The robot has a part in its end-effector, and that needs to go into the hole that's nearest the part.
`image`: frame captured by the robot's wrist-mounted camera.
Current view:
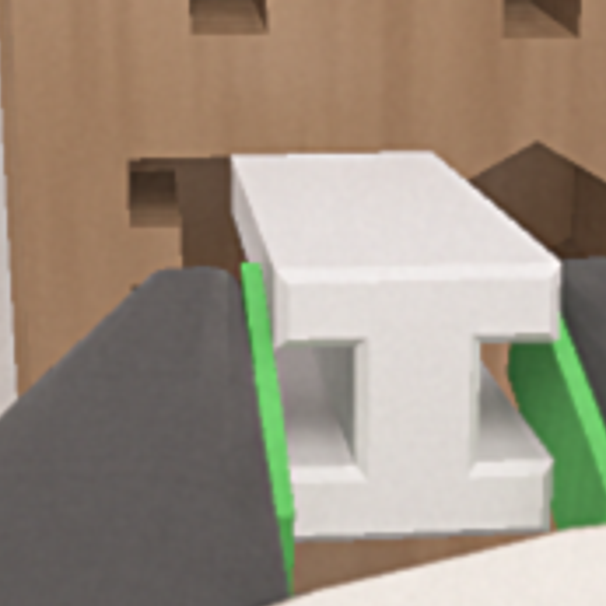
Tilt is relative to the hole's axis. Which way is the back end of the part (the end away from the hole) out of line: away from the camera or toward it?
Toward it
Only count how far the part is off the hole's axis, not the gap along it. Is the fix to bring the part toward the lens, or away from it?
Away from the lens, 1.9 mm.
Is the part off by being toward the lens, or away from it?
Toward the lens, 1.9 mm.
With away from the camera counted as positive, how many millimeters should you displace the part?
1.9 mm
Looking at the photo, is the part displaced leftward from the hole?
No
